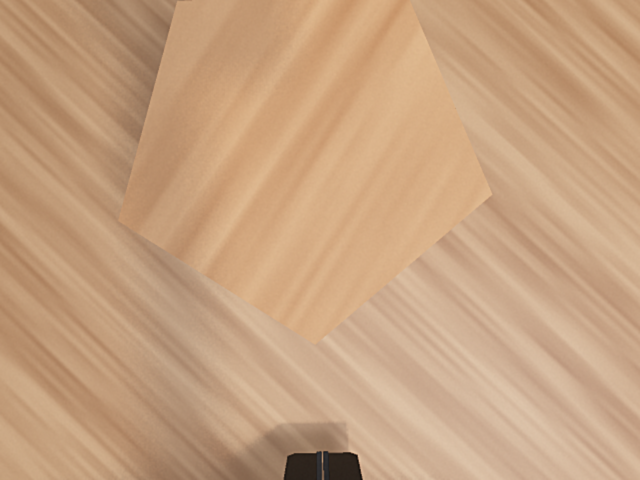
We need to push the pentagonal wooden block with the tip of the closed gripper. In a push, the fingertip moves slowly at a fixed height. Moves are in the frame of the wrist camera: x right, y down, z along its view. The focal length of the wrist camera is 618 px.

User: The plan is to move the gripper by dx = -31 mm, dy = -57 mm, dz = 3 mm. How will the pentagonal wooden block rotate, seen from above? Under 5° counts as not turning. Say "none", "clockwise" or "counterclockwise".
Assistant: clockwise
